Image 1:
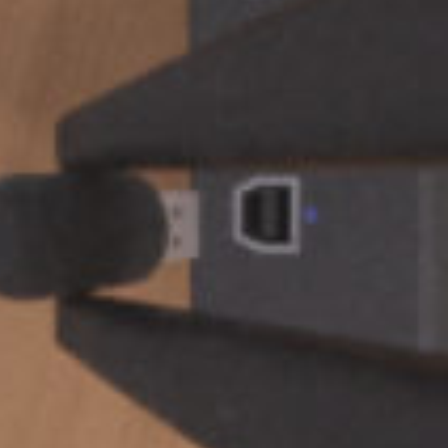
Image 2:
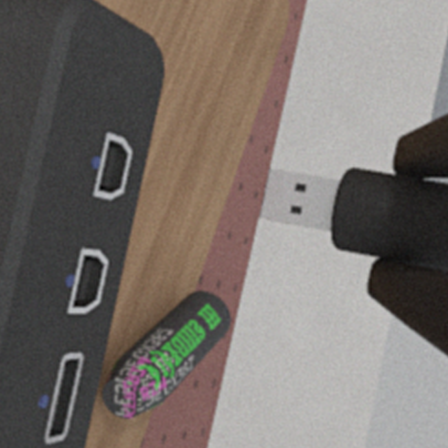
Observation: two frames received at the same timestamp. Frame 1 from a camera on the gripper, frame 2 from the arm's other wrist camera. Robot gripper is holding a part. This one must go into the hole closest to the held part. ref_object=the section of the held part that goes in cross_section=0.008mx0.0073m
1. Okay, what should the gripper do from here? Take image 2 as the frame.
It's lined up and straight, so guide it straight in.
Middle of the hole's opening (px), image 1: x=266, y=214
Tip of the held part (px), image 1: x=172, y=223
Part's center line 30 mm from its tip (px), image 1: x=35, y=236
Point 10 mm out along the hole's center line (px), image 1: x=234, y=217
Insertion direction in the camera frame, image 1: [0.53, -0.02, 0.85]
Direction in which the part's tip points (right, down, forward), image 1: [0.53, -0.02, 0.85]
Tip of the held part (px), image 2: x=271, y=195
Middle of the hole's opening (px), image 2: x=114, y=168
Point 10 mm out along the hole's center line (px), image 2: x=170, y=178
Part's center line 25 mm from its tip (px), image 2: x=422, y=222
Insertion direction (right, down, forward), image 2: [-0.97, -0.17, 0.19]
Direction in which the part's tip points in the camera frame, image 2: [-0.97, -0.17, 0.19]
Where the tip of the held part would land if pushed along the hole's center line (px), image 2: x=114, y=167
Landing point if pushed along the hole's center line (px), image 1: x=267, y=215
